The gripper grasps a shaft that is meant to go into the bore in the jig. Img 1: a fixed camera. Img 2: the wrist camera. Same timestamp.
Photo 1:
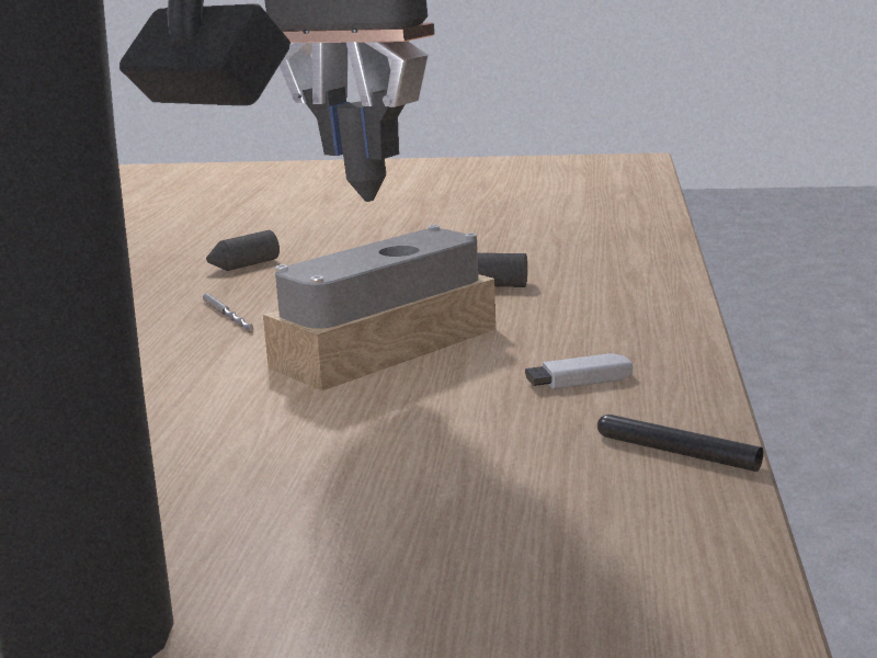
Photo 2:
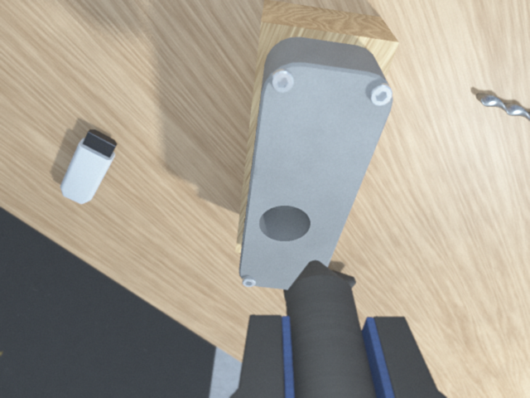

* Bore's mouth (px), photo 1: [399, 251]
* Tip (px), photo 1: [369, 200]
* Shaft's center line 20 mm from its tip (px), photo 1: [364, 161]
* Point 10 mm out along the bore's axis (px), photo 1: [397, 232]
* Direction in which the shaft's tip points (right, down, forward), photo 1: [0.10, 0.94, 0.33]
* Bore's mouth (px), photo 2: [284, 224]
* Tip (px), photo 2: [314, 264]
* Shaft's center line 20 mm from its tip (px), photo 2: [322, 319]
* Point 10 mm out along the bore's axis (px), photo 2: [284, 243]
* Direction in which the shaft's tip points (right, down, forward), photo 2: [0.00, -0.64, 0.77]
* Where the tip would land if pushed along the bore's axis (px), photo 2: [309, 207]
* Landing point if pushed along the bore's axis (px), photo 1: [372, 252]
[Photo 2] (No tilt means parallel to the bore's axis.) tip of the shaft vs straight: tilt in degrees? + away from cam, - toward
+2.1°
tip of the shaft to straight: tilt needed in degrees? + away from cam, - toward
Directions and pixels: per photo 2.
-2.1°
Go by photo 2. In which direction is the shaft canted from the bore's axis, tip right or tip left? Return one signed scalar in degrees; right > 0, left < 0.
-2.4
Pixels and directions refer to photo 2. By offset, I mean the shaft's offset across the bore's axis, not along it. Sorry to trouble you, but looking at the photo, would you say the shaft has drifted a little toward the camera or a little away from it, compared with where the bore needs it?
toward
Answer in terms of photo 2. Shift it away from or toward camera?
Away
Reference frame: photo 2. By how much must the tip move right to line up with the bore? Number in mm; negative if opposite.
-10.2
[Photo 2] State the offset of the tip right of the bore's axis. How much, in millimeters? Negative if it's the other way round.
10.2
